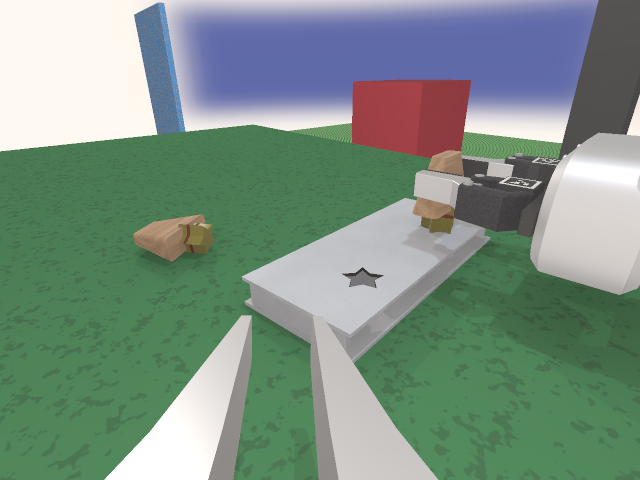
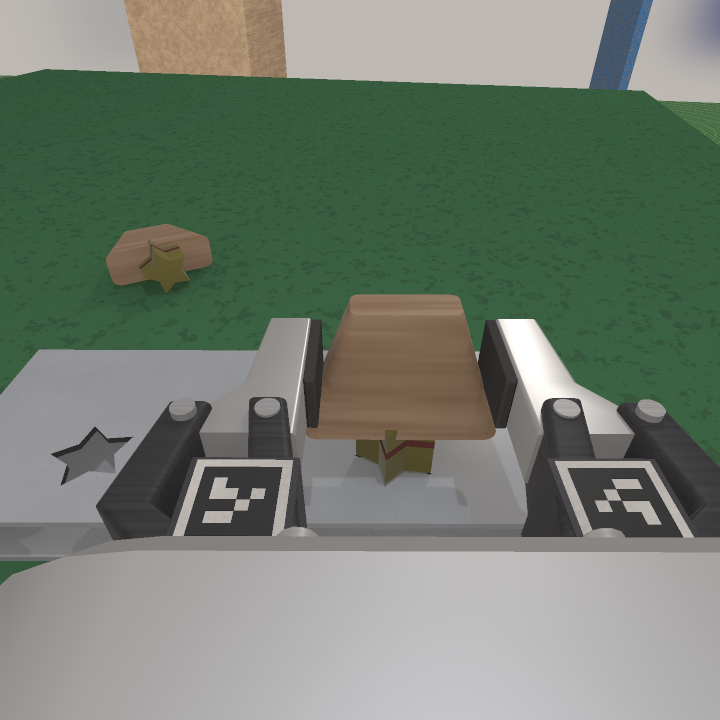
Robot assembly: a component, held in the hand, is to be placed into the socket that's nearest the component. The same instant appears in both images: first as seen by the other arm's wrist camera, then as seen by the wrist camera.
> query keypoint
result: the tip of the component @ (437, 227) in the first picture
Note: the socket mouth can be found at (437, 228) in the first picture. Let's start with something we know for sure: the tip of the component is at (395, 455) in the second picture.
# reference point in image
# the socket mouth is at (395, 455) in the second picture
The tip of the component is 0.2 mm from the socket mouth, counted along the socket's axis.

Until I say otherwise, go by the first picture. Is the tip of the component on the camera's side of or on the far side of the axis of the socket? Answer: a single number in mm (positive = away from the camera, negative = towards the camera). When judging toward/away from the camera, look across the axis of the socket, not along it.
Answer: -0.1
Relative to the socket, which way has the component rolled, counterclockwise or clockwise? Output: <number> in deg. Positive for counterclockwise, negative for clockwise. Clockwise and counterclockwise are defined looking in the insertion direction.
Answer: 0
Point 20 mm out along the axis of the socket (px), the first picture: (441, 199)
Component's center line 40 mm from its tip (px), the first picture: (445, 168)
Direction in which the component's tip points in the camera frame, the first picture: [0.02, 0.91, 0.42]
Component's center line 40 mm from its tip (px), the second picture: (403, 337)
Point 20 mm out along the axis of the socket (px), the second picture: (399, 402)
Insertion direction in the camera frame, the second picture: [0.00, 0.79, 0.61]
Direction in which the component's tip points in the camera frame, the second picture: [0.00, 0.79, 0.61]
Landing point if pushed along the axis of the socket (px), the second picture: (395, 455)
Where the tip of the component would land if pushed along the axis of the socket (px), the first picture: (437, 228)
